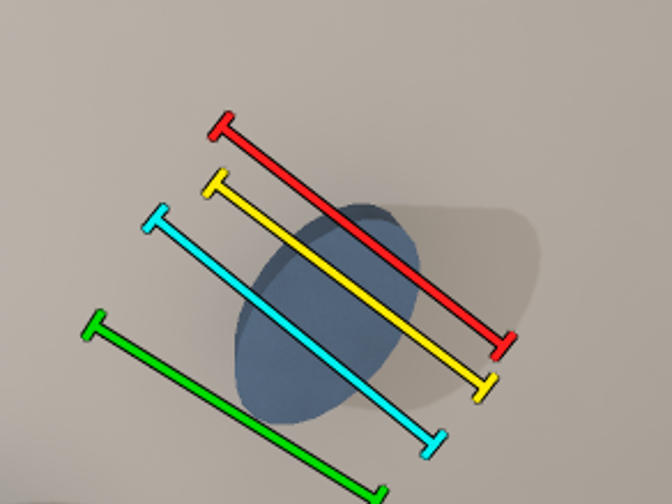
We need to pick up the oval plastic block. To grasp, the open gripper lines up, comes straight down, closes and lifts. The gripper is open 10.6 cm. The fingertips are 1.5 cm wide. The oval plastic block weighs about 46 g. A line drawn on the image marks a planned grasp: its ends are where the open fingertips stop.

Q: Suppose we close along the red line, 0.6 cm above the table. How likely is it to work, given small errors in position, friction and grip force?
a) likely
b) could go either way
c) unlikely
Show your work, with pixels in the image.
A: Open fingertips: (221, 126) and (503, 346)
Way in: clear.
The fingers overlap it by 1.8 cm from their tips.
Width at the pads: 3.4 cm
Once gripped, the pads press on it about 15° from head-on.
Weight: about 46 g
Center of mass: (321, 315), 2.4 cm horizontally from the middle of where it's gripped
The pads can hold that.
Answer: a
